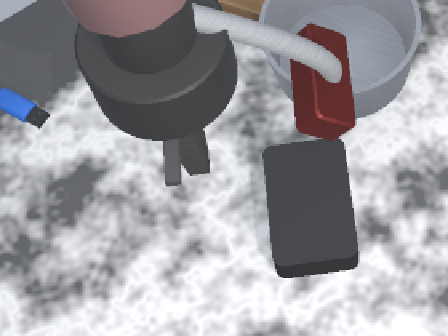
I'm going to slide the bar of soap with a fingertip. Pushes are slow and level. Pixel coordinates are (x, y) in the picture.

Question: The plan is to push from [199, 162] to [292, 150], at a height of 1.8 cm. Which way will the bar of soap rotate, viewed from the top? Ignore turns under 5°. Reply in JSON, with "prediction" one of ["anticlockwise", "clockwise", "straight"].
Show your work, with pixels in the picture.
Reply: In the picture, it goes mostly right.
The center of mass is at [310, 207].
The push's line passes above the center of mass.
Pushing right, above the center of mass, turns it clockwise.
Answer: {"prediction": "clockwise"}
